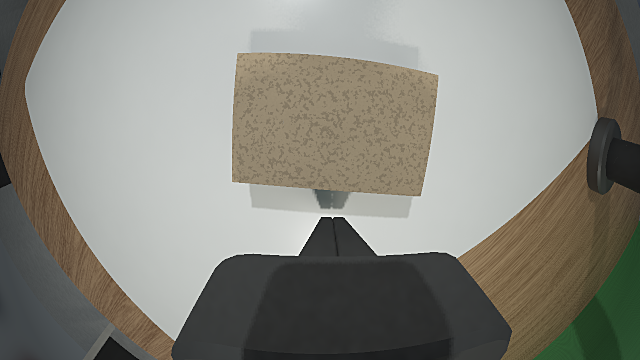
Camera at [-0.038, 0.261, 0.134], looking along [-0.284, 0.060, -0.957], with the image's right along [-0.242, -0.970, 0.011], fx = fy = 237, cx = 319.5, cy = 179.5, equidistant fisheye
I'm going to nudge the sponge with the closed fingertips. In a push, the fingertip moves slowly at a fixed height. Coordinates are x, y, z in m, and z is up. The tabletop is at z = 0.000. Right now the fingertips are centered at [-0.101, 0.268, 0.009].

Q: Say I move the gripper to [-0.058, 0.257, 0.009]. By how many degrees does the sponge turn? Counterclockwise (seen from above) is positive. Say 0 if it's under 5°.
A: 0
